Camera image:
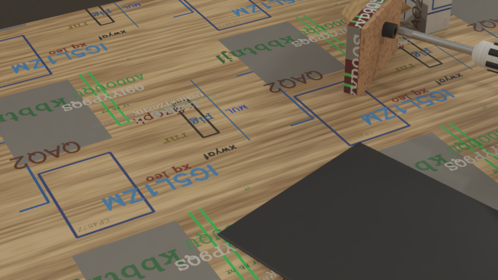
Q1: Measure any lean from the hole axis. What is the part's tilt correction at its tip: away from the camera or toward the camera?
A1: The tip needs 7° toward the camera.
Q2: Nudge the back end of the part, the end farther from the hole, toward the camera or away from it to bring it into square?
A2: Away from it
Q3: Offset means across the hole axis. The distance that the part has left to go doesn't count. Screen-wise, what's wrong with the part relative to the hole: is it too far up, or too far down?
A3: It's too far up on the screen.
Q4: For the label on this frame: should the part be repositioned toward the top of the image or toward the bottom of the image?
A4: Bottom
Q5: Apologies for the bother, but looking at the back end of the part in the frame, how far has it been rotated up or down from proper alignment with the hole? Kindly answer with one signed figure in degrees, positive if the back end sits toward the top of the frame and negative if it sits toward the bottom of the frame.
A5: -3°
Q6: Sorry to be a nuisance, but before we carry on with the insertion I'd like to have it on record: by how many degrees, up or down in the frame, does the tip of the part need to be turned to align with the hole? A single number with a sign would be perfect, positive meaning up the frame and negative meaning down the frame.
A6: -3°
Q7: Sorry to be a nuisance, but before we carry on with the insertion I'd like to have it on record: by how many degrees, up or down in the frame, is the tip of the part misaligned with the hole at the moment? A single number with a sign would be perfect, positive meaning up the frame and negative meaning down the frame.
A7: +3°
